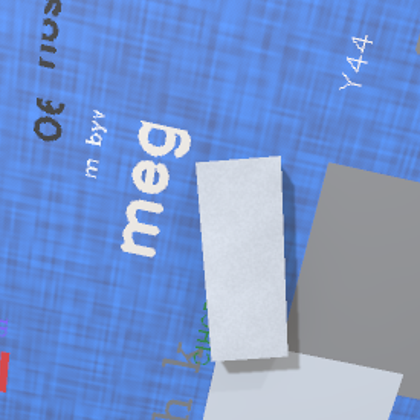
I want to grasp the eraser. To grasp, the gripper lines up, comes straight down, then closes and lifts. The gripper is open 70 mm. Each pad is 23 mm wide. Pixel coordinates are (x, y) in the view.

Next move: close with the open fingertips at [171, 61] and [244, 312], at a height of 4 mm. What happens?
A finger hits the eraser on the way in.
